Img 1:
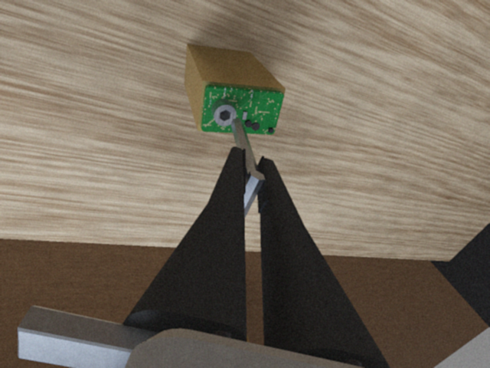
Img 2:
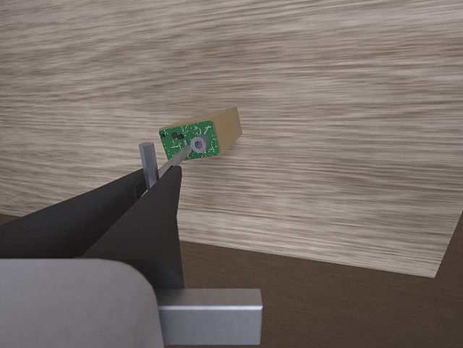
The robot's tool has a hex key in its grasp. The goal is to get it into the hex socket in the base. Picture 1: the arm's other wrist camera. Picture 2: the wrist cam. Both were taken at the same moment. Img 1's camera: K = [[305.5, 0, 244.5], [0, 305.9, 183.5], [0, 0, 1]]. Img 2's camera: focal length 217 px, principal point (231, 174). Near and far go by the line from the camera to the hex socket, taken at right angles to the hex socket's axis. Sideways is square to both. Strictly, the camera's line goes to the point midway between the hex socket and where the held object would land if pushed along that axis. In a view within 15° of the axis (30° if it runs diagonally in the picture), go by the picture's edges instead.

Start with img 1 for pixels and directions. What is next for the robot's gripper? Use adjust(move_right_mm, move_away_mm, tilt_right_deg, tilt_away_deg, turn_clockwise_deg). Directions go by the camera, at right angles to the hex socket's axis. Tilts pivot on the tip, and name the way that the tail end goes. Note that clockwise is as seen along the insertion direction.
adjust(-5.2, -3.6, 5, 6, -13)
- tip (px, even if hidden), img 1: (236, 123)
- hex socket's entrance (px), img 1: (225, 115)
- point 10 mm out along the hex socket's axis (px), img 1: (228, 121)
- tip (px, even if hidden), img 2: (188, 148)
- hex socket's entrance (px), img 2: (198, 145)
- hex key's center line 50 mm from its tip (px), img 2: (168, 168)
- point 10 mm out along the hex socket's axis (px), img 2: (194, 147)
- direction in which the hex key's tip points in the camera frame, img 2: [0.12, -0.40, 0.91]
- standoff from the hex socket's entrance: 11 mm
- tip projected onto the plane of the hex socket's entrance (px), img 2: (192, 145)
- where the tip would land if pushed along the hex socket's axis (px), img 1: (233, 116)

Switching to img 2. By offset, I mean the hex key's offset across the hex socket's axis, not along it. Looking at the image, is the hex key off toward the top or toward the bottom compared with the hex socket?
It's off toward the bottom of the image.

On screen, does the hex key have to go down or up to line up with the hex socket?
Up
